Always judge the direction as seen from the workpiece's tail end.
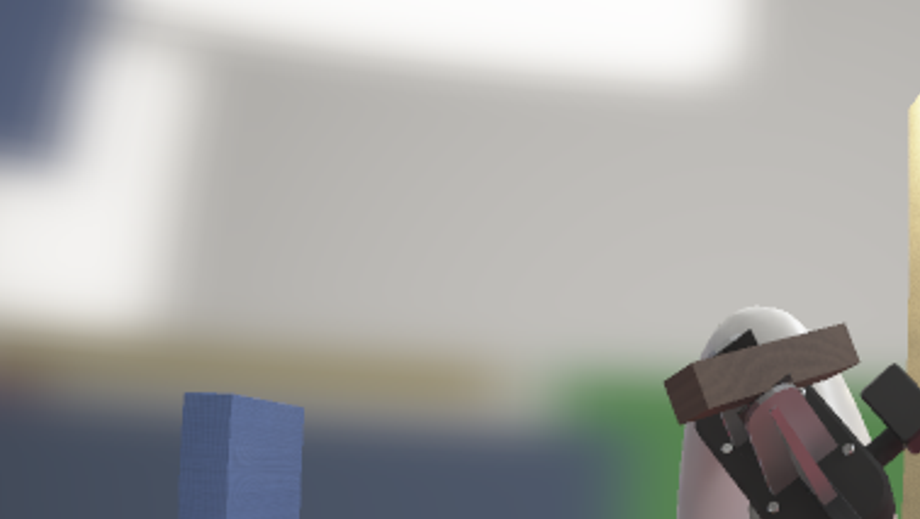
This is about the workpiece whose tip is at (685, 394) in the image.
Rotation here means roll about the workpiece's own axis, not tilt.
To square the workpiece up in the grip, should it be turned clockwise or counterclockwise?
clockwise
